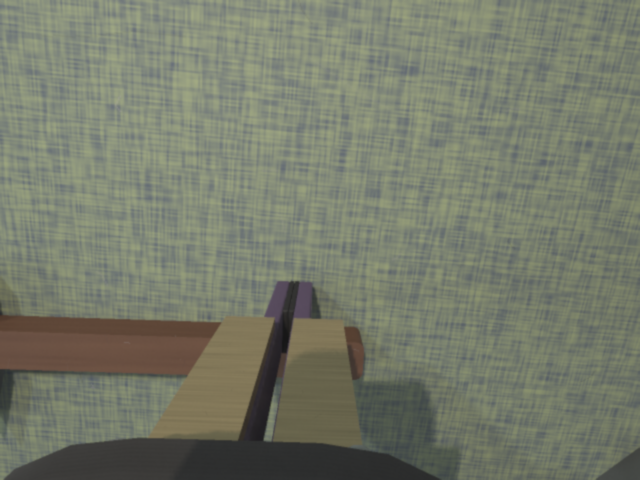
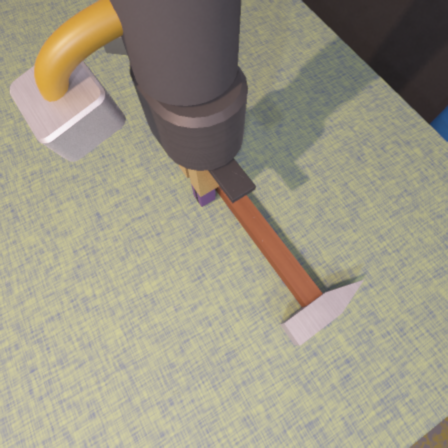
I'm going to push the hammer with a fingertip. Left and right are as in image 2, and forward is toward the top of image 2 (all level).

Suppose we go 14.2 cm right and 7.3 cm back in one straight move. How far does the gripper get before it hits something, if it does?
About 1.5 cm
